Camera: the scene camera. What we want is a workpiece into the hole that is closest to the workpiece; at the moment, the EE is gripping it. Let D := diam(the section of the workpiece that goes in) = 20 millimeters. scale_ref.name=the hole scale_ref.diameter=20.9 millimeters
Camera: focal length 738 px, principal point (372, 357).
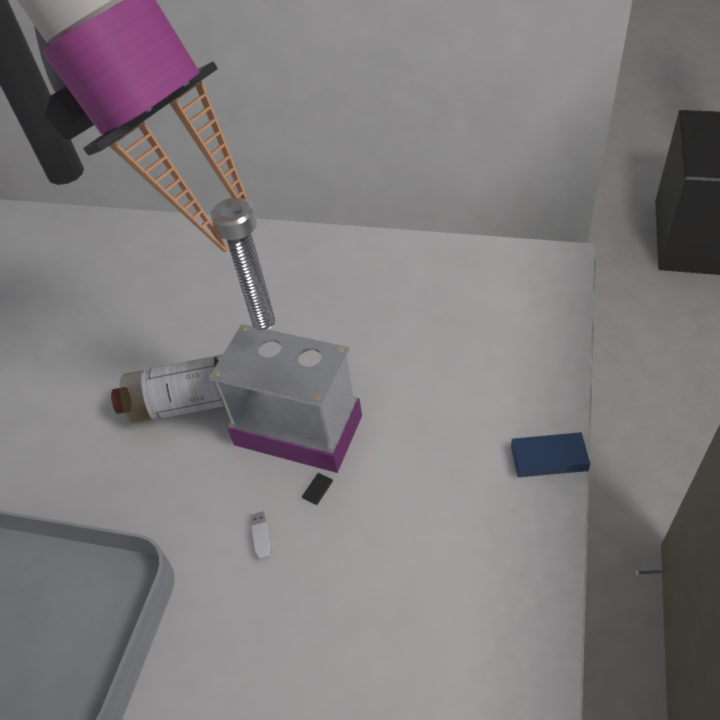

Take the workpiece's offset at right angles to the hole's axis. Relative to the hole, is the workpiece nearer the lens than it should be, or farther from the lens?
Nearer

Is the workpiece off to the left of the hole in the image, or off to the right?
It's off to the right.

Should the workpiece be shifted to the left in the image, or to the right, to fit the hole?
It should be shifted to the left.
